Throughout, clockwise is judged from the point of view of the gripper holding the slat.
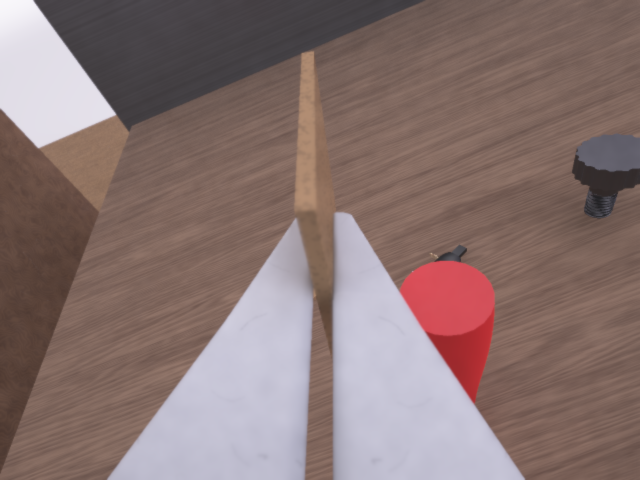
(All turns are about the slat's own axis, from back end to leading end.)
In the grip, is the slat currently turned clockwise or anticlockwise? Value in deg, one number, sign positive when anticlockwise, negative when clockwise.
8

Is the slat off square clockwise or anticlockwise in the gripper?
Anticlockwise
